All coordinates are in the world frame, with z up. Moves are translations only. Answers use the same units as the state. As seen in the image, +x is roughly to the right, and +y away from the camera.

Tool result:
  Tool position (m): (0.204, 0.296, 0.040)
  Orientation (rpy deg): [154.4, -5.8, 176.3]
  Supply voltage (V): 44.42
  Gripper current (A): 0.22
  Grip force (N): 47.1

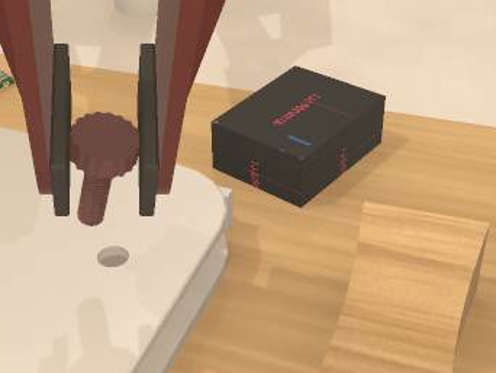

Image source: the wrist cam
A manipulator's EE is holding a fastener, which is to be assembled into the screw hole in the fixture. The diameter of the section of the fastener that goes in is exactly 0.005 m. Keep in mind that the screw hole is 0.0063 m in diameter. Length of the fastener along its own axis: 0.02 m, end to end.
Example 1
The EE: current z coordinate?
0.040 m

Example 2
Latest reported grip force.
47.1 N

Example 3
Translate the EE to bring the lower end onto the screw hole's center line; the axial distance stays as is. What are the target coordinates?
(0.207, 0.299, 0.040)
